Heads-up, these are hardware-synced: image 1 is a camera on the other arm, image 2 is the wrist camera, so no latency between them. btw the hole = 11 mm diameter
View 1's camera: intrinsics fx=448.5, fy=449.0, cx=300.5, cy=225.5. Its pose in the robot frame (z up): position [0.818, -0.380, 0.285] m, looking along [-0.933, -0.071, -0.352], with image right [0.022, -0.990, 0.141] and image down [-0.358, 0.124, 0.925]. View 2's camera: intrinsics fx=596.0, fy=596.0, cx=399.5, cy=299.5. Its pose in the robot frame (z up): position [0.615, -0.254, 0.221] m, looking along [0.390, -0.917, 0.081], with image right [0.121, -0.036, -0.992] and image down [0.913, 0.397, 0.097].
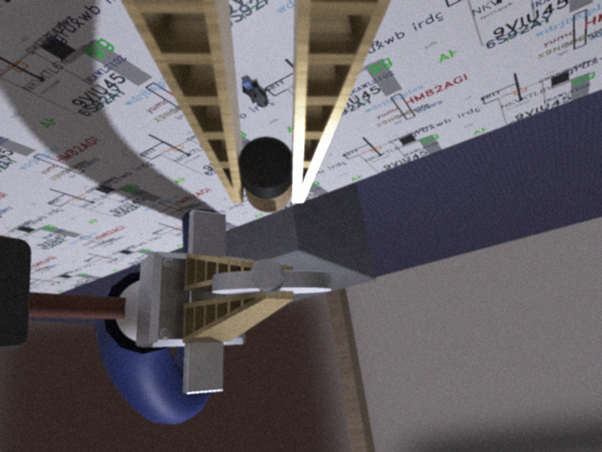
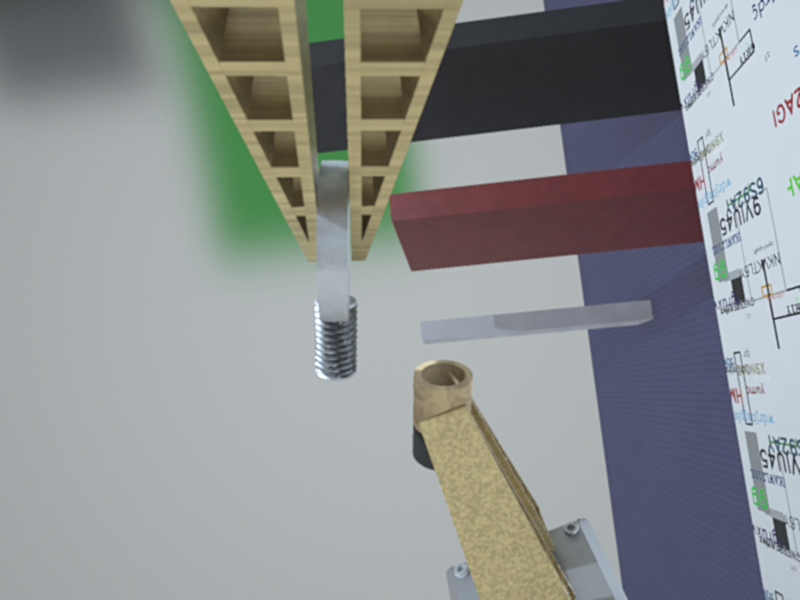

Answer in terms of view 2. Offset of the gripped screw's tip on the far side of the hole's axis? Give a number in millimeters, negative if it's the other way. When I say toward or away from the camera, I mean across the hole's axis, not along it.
-2.6

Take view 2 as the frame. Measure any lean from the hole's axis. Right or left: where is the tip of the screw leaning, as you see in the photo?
left

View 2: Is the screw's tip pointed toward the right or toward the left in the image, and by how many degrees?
Toward the left, 2°

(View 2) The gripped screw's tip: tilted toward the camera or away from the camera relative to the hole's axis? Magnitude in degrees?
toward, 2°

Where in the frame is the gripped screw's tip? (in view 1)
(266, 274)

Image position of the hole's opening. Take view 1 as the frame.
(268, 190)

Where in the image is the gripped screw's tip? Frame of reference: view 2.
(336, 371)

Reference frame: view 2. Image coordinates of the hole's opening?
(443, 374)

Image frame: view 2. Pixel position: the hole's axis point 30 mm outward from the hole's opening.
(447, 258)

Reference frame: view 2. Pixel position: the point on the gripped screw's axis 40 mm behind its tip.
(335, 206)

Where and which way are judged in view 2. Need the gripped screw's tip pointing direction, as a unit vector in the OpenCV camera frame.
[-0.03, 0.93, 0.37]

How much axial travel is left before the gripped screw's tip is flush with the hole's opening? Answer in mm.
2.2 mm

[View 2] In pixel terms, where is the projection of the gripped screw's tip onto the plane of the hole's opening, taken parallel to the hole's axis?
(336, 379)

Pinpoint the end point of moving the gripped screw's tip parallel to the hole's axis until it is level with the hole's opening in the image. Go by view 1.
(266, 273)

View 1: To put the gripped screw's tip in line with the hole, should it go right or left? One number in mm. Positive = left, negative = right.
-0.3

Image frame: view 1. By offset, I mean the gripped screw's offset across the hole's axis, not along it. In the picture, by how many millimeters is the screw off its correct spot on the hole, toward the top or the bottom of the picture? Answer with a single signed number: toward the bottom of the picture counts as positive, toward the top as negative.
+26.0 mm

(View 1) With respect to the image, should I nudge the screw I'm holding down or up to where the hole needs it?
up
